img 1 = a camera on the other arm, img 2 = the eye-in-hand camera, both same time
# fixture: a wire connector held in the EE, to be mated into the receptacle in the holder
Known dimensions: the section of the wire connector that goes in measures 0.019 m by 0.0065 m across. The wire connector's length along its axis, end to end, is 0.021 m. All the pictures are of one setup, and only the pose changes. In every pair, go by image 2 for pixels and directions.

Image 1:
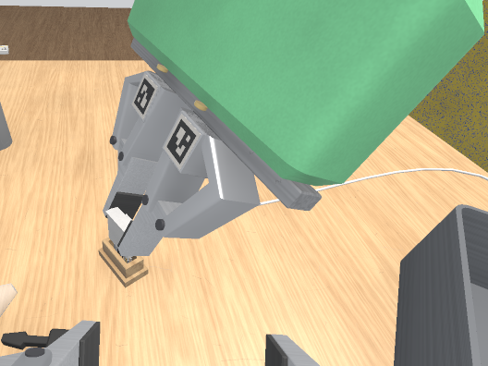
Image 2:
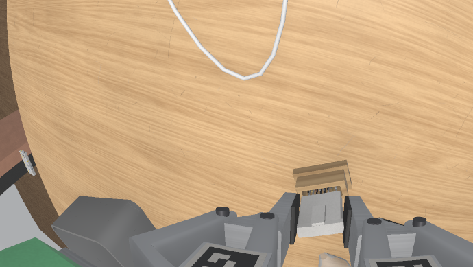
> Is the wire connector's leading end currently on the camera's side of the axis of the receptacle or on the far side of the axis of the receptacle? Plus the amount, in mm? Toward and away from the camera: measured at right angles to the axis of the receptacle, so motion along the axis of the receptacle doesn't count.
Camera's side, 0.1 mm
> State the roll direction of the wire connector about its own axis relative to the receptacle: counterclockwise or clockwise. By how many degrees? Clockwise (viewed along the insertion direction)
0°
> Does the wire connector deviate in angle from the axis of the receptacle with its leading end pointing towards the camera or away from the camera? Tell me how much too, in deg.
0°
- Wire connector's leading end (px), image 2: [321, 198]

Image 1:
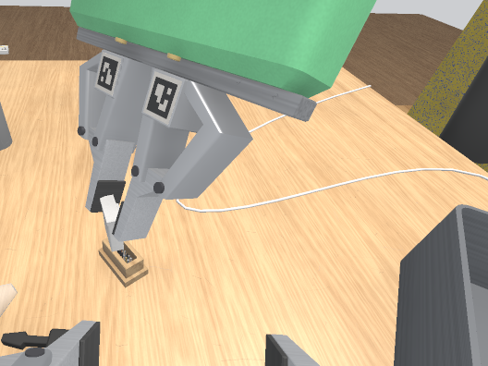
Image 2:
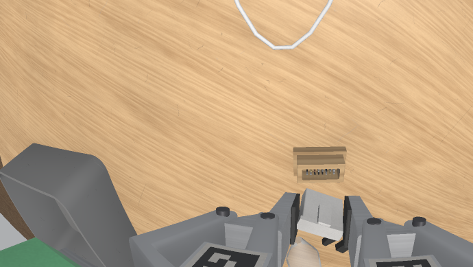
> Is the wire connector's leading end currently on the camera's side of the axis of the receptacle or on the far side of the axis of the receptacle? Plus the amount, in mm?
Far side, 4.7 mm
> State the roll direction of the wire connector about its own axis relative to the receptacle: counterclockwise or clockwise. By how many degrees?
Clockwise, 21°
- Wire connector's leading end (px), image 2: [322, 198]

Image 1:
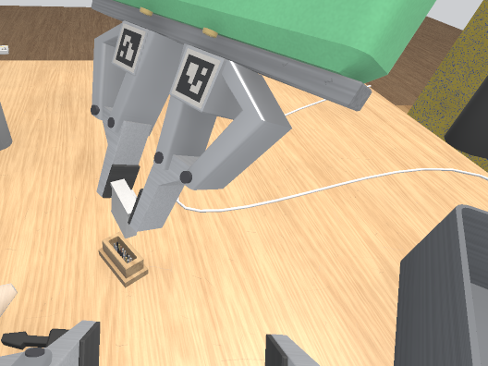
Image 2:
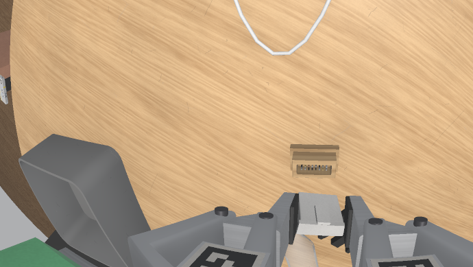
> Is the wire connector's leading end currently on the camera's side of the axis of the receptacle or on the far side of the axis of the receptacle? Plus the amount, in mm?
Camera's side, 0.1 mm
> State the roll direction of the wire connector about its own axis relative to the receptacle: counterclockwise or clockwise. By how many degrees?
Clockwise, 11°
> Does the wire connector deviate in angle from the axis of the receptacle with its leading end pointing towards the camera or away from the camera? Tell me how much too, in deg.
0°
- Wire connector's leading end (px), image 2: [316, 198]

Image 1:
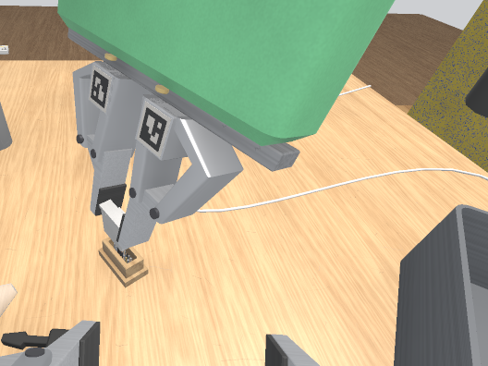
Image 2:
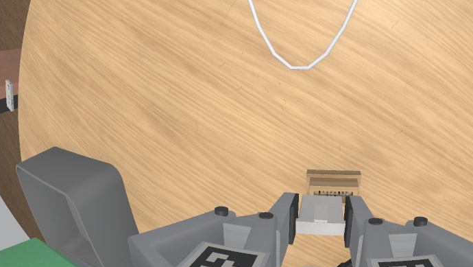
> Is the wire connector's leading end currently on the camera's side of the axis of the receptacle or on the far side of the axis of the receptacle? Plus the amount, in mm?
Camera's side, 0.4 mm
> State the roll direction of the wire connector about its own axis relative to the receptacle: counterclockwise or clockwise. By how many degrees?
Clockwise, 1°
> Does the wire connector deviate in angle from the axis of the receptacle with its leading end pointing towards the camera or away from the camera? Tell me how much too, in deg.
Towards, 2°
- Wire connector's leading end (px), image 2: [321, 200]

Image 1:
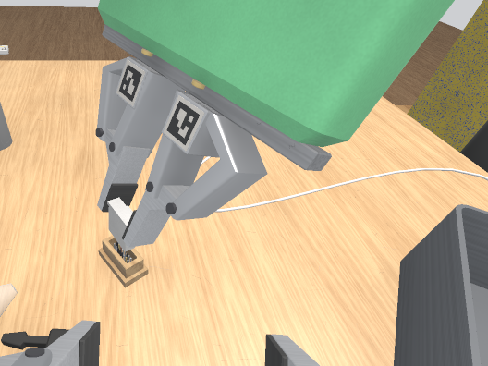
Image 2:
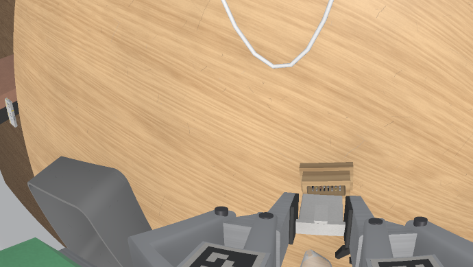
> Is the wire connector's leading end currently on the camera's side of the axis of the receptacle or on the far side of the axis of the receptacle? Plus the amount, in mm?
Camera's side, 0.5 mm
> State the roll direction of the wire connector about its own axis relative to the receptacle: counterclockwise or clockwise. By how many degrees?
Clockwise, 5°
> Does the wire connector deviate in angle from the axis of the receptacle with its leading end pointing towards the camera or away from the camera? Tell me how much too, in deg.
Away, 4°
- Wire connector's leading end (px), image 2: [322, 199]
